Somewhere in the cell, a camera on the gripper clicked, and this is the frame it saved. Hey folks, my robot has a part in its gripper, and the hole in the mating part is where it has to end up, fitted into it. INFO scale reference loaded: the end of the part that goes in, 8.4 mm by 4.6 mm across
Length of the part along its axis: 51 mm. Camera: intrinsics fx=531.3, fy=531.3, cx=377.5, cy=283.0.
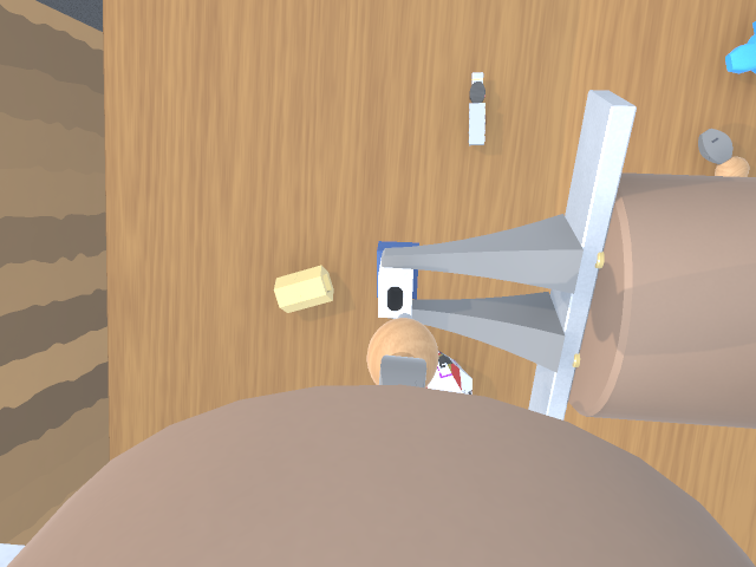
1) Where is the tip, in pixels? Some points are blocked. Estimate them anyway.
[404, 326]

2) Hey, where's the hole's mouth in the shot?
[394, 298]

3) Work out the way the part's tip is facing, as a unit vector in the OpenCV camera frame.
[0.07, -0.30, 0.95]

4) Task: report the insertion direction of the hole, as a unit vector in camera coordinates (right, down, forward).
[0.08, -0.48, 0.87]

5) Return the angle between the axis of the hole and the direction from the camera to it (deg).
31 degrees

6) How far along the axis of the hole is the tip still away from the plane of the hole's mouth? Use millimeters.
12.5 mm

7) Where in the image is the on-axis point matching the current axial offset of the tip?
[392, 321]

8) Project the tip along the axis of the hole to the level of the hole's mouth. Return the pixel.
[405, 303]

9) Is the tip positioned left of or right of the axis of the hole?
right

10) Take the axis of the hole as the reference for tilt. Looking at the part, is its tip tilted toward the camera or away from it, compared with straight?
away

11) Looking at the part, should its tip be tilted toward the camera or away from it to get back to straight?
toward

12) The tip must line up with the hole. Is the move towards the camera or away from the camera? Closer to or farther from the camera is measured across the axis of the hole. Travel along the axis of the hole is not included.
towards

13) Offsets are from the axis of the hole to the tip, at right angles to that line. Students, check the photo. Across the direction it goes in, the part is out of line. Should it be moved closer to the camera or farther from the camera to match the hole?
Closer
